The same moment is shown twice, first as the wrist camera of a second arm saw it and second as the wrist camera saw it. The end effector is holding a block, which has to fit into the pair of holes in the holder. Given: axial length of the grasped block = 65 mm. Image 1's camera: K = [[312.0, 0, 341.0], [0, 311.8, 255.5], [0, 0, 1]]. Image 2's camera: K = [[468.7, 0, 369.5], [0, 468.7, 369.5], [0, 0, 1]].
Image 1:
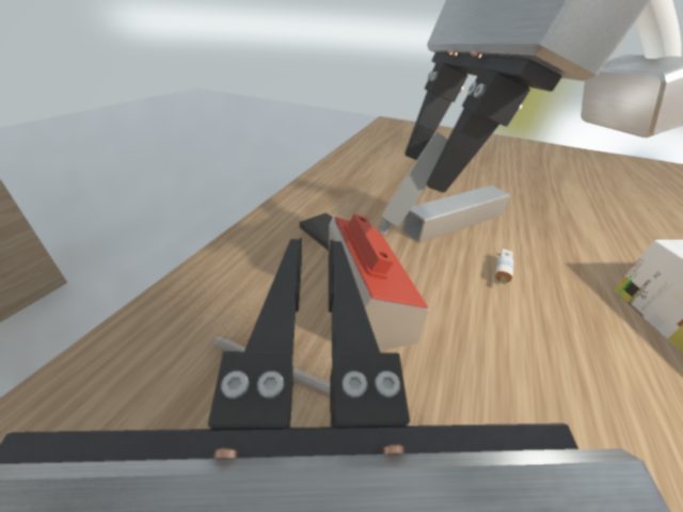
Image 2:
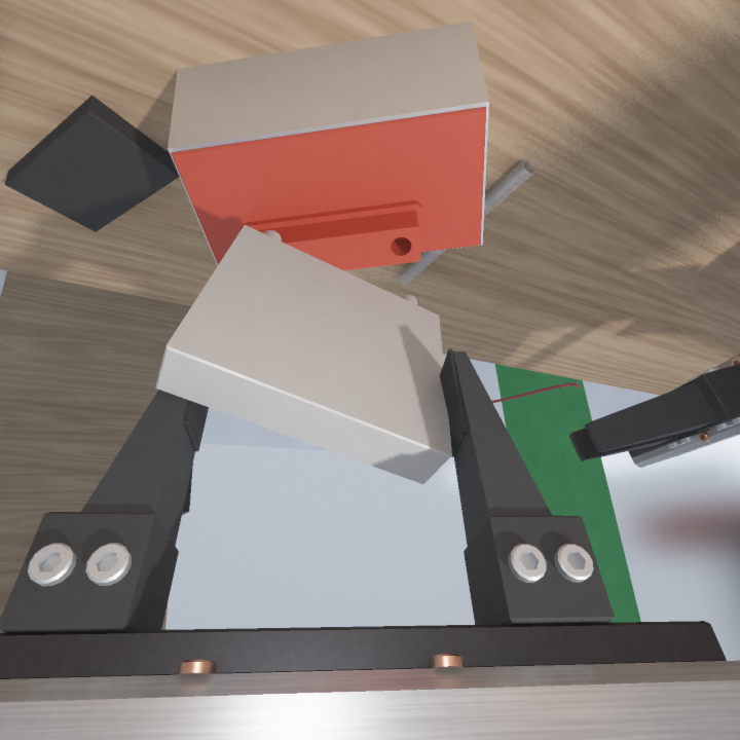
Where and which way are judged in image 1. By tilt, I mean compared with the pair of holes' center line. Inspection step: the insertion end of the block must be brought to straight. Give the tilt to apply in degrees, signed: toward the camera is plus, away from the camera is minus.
-6°
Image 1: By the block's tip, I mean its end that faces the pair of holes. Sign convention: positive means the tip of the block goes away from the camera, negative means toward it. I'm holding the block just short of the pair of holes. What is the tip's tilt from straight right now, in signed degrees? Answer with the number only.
-6
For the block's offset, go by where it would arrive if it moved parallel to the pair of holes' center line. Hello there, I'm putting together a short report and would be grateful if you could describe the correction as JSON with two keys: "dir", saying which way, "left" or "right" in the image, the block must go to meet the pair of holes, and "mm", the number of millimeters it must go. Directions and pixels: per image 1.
{"dir": "left", "mm": 3.7}
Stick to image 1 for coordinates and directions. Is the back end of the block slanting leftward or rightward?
It slants rightward.
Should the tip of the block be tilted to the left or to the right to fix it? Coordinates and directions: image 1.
The tip should be tilted to the right.
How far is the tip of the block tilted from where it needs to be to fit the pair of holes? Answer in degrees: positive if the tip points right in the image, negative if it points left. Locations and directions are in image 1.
-3°
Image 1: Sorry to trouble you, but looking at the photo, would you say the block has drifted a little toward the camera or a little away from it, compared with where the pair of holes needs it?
toward
